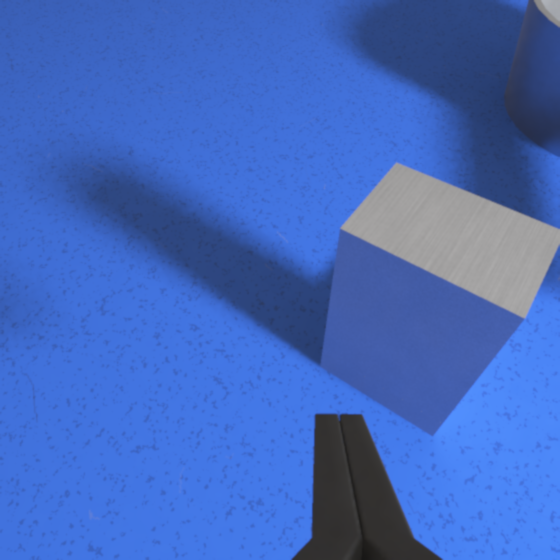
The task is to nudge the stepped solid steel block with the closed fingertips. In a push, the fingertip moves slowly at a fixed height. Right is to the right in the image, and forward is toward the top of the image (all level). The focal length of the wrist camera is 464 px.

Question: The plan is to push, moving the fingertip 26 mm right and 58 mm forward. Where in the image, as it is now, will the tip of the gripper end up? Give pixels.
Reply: [419, 217]

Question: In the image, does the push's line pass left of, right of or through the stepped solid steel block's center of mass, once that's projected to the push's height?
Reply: Left of it

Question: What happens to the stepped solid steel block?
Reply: It slides, and turns clockwise by about 20° (seen from above).
